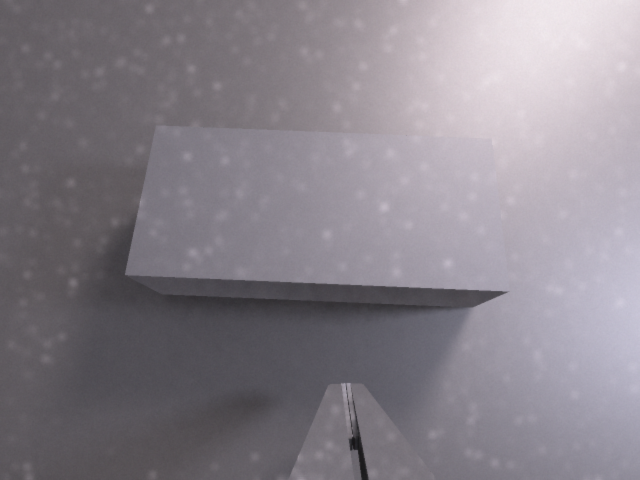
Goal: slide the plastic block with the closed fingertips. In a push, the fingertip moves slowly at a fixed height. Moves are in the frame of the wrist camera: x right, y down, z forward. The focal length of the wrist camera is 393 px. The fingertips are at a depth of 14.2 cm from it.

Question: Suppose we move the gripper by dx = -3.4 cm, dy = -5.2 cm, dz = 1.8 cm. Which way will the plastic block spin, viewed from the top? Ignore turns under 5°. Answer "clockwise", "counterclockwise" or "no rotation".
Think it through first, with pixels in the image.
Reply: The push goes from [345, 388] to [259, 244].
In the image, it goes mostly up.
The center of mass is at [319, 219].
The push's line passes left of the center of mass.
Pushing up, left of the center of mass, turns it clockwise.
Answer: clockwise
